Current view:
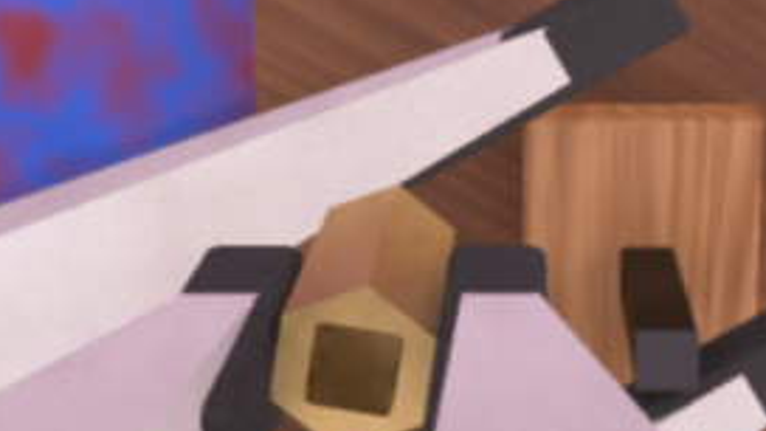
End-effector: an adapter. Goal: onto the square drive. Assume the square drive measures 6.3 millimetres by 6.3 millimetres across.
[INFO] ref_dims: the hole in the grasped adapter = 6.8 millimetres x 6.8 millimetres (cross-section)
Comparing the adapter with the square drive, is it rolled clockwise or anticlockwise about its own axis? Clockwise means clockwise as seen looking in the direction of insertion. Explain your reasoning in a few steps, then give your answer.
Across its leading end, its midline runs from (323, 241) to (449, 263)
Matched to the square drive, that would run from (322, 252) to (449, 252)
So it's rolled about 10° clockwise
So: Clockwise
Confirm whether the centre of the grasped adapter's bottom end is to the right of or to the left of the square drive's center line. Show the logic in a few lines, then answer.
Leading end at (386, 252), square drive at (667, 361)
Gap along the axis ≈ 9.7 mm
Pushed straight on, it lands at (394, 221)
Its miss has a component of 270.7 px to the left
Scale that way ≈ 10.06 px/mm
Offset = 270.7 / 10.06 = 26.9 mm
So: Left
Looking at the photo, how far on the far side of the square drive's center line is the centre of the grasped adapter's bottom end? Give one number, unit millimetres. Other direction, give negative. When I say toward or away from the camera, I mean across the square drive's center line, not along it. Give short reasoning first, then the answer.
Leading end at (386, 252), square drive at (667, 361)
Gap along the axis ≈ 9.7 mm
Pushed straight on, it lands at (394, 221)
Its miss has a component of 142.1 px nearer to the camera
Scale that way ≈ 9.52 px/mm
Offset = 142.1 / 9.52 = 14.9 mm
So: -14.9
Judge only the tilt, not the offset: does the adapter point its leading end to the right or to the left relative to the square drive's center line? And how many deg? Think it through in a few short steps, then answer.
Leading end at (386, 252)
20 mm back along its center line: (364, 330)
If it were straight, that would be at (364, 330)
The difference has a component of 0.0 px to the left
At about 12.5 px/mm, that's 0.0 / 12.5 = 0.0 mm
Its back end leans asin(0.0 / 20) = 0° that way
So: 0°
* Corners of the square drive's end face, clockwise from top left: (636, 331), (699, 331), (697, 390), (635, 390)
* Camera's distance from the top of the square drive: 16.0 cm
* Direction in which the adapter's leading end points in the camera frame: [0.00, -0.25, 0.97]
